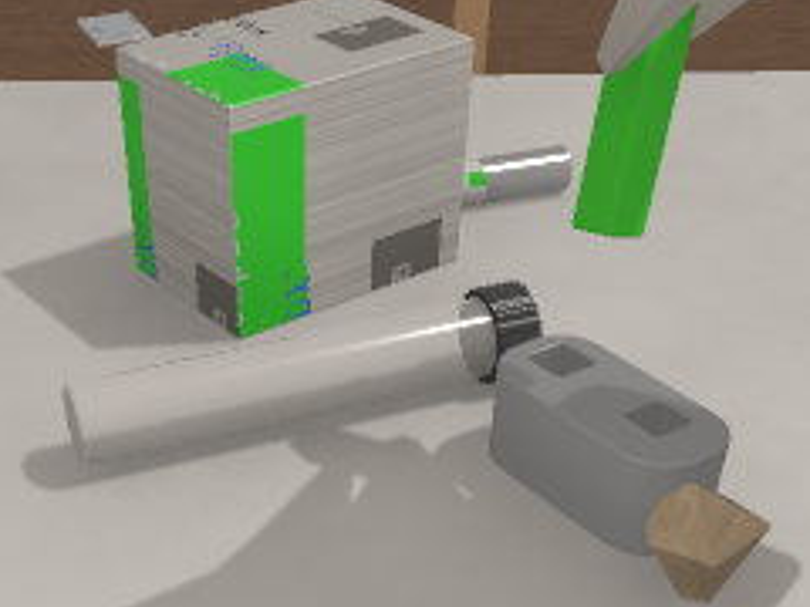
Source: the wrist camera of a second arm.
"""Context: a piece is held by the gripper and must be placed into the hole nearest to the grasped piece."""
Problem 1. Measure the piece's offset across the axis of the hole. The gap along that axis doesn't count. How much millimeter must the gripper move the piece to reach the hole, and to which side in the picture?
5.8 mm to the left
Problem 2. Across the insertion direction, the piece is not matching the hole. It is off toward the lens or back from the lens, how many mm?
Toward the lens, 5.2 mm.
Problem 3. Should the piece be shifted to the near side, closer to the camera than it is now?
No
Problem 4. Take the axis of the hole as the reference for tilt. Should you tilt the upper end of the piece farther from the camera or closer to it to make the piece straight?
closer
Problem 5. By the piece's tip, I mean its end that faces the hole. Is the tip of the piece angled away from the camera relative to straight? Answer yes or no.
no
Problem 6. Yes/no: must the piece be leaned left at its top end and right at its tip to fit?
yes
